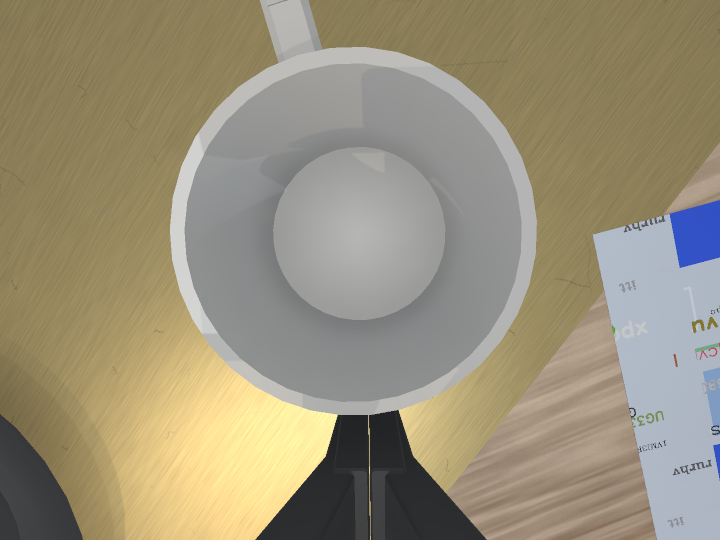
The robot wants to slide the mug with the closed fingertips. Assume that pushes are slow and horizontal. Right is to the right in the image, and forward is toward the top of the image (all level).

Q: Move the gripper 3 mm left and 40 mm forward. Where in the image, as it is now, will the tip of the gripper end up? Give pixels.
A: [359, 320]

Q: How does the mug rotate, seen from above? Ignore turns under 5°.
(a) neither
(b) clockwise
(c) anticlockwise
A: a

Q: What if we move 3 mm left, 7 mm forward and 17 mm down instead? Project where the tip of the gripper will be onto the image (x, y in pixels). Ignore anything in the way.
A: [362, 390]

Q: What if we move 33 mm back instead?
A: [368, 521]

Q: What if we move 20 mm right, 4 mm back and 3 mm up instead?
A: [429, 450]

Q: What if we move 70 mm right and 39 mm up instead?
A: [663, 526]

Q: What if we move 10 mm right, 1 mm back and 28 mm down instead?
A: [393, 399]

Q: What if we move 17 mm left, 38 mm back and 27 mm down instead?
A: [328, 481]
